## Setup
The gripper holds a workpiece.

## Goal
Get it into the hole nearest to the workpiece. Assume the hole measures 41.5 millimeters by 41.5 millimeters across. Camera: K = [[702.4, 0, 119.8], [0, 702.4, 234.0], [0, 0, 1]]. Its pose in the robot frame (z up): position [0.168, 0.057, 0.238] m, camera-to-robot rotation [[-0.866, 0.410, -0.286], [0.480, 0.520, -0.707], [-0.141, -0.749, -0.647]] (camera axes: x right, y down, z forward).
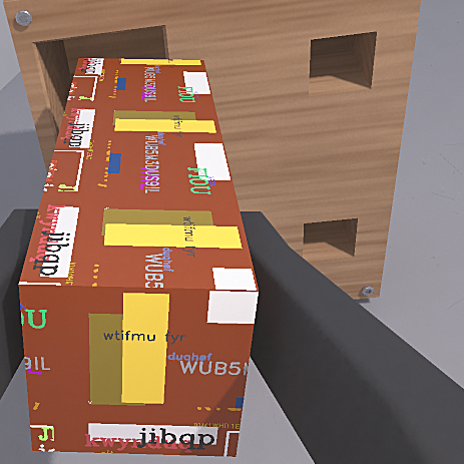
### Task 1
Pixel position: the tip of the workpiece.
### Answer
(139, 118)
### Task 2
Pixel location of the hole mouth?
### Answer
(108, 93)
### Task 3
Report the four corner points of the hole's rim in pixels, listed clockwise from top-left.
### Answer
(35, 44), (162, 28), (174, 137), (60, 150)
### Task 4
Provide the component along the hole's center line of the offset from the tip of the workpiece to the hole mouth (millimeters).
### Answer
16.6
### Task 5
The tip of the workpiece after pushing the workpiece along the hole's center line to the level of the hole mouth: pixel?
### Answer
(139, 92)
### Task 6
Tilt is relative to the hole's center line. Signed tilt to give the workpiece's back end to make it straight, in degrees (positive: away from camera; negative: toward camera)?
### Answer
+9.8°
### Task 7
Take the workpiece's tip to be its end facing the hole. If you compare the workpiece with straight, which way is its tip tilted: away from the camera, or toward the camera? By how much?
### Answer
Away from the camera, 9.8 degrees
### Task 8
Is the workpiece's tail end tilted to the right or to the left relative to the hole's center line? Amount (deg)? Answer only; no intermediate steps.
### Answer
1.2° left
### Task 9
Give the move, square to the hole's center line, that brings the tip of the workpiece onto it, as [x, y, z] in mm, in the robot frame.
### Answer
[9.1, -5.2, 0.9]
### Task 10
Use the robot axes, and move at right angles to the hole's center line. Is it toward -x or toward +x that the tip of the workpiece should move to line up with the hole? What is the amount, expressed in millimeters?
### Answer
9.1 mm +x
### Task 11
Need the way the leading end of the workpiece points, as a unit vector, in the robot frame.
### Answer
[-0.48, -0.86, -0.17]
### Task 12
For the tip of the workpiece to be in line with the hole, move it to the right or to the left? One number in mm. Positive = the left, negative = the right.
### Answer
10.5
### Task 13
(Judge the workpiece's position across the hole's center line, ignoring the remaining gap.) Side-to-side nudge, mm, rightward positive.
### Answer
-10.5 mm
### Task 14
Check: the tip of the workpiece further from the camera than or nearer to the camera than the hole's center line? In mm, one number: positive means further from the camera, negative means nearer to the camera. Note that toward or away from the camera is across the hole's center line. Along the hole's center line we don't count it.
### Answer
-0.6
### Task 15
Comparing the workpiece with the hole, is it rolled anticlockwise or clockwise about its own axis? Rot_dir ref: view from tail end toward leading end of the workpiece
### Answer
clockwise
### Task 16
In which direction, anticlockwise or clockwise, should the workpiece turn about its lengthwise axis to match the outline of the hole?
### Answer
anticlockwise
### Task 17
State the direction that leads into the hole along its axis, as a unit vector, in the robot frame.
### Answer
[-0.49, -0.87, 0.00]
